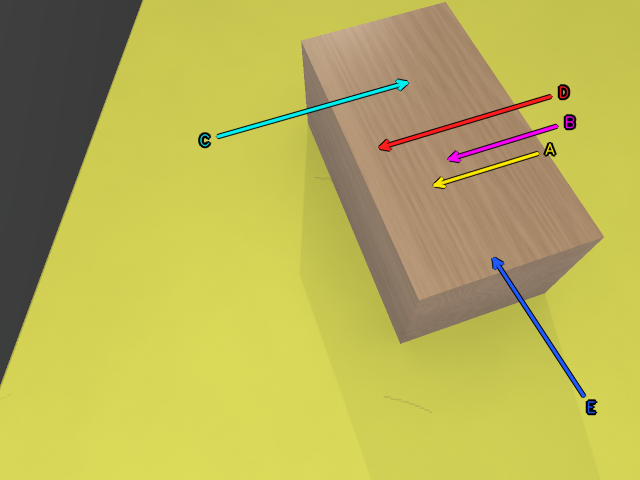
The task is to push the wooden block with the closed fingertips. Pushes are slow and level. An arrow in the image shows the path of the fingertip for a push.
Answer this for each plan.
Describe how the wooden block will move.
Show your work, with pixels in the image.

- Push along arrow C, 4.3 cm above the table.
Center of mass: (423, 167)
Path: (218, 136) to (406, 82)
Looking along the push, its line passes 3.0 cm left of the center of mass.
Pushing on the left turns it clockwise.
Answer: It slides, and turns clockwise by about 35° (seen from above).
